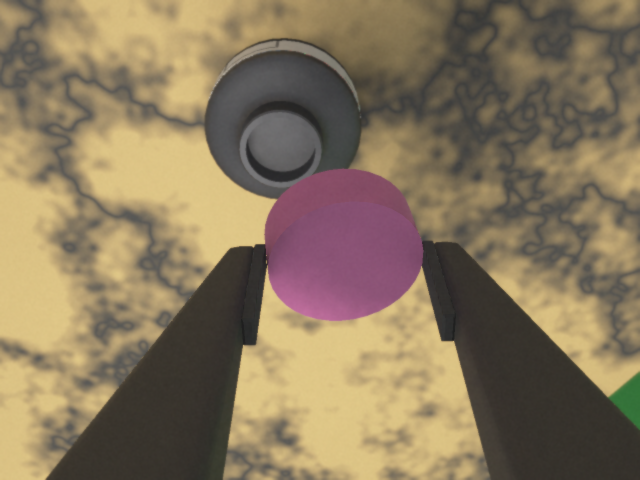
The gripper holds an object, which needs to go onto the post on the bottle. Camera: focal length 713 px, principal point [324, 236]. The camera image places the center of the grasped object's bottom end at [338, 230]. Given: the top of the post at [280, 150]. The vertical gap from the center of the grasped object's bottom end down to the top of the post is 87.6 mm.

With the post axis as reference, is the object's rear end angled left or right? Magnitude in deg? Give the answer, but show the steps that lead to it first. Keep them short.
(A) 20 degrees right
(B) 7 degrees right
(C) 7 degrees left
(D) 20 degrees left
Leading end at [338, 230]
10 mm back along its center line: [344, 258]
If it were straight, that would be at [339, 252]
The difference has a component of 5.8 px right
At about 4.53 px/mm, that's 5.8 / 4.53 = 1.3 mm
Its rear end leans asin(1.3 / 10) = 7° that way, so its leading end points left
Answer: B
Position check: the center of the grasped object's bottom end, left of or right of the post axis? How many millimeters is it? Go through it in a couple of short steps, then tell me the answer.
Leading end at [338, 230], post at [280, 150]
Gap along the axis ≈ 87.6 mm
Pushed straight on, it lands at [332, 100]
Its miss has a component of 49.6 px right
Scale that way ≈ 2.91 px/mm
Offset = 49.6 / 2.91 = 17.0 mm
Answer: Right, 17.0 mm
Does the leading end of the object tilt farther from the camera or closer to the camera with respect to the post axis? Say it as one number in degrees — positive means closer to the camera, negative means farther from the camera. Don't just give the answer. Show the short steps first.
Leading end at [338, 230]
10 mm back along its center line: [344, 258]
If it were straight, that would be at [339, 252]
The difference has a component of 5.4 px farther from the camera
At about 3.85 px/mm, that's 5.4 / 3.85 = 1.4 mm
Its rear end leans asin(1.4 / 10) = 8° that way, so its leading end points closer to the camera
Answer: 8
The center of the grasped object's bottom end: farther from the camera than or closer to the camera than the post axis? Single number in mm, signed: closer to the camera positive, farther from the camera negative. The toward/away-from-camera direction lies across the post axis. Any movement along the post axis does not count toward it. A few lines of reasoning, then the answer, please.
Leading end at [338, 230], post at [280, 150]
Gap along the axis ≈ 87.6 mm
Pushed straight on, it lands at [332, 100]
Its miss has a component of 52.8 px closer to the camera
Scale that way ≈ 2.73 px/mm
Offset = 52.8 / 2.73 = 19.3 mm
Answer: 19.3
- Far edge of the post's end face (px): [279, 187]
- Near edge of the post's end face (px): [281, 112]
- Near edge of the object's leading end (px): [344, 168]
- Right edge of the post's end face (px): [321, 152]
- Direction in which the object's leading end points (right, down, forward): [-0.13, -0.62, 0.77]
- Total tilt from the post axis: 11 degrees
